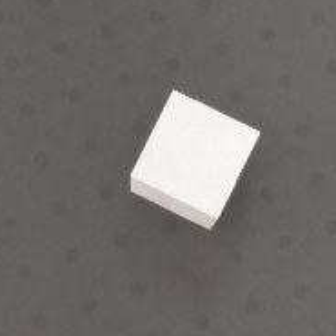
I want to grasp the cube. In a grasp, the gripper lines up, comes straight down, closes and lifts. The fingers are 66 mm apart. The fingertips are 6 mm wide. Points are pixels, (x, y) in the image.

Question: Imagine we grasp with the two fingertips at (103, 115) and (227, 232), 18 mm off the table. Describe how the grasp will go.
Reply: It's held firmly, and lifts cleanly.
